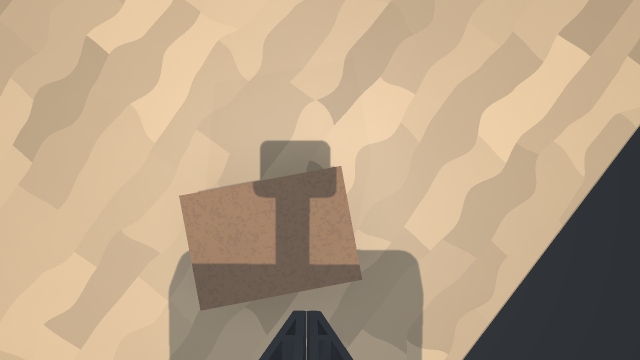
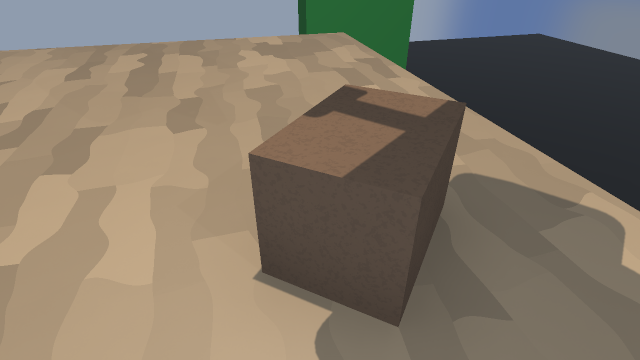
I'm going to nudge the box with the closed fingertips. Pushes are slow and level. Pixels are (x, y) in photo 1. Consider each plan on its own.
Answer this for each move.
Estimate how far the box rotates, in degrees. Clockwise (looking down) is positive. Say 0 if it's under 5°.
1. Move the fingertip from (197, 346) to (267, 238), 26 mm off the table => 11
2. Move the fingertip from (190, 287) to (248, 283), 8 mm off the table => -20
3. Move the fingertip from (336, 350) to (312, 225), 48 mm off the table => -28
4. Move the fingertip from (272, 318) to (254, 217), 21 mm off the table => 31
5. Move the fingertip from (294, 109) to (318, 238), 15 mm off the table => 40
